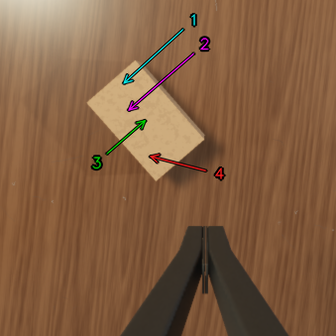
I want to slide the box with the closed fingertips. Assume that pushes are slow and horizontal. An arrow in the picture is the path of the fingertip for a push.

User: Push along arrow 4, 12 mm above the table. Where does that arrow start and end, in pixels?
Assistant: From (205, 170) to (150, 156)

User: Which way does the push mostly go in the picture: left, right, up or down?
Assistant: left

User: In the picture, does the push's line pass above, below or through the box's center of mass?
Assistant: Below it

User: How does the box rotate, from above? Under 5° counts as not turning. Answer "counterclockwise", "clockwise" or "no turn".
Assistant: clockwise
